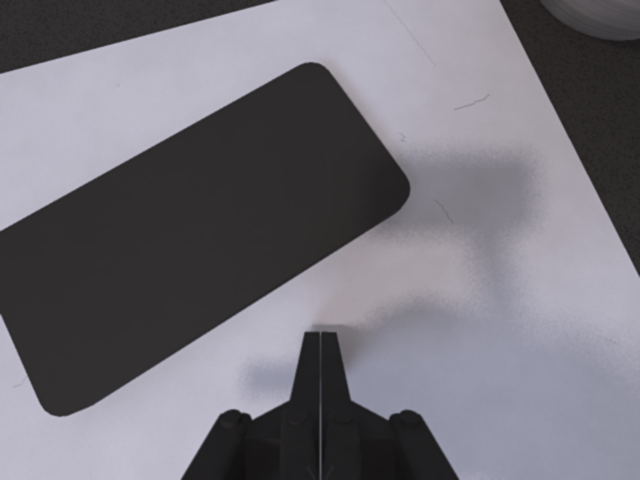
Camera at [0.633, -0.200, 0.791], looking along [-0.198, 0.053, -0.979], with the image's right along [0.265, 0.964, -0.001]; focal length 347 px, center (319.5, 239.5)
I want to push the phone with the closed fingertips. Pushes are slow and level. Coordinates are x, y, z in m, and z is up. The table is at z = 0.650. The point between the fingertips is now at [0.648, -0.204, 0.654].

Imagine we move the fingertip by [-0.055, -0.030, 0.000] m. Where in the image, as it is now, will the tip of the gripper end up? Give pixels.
[211, 239]

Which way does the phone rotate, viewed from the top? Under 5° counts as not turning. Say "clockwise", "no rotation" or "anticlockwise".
no rotation

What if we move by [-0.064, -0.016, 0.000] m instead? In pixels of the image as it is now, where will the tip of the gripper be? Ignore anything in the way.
[242, 210]
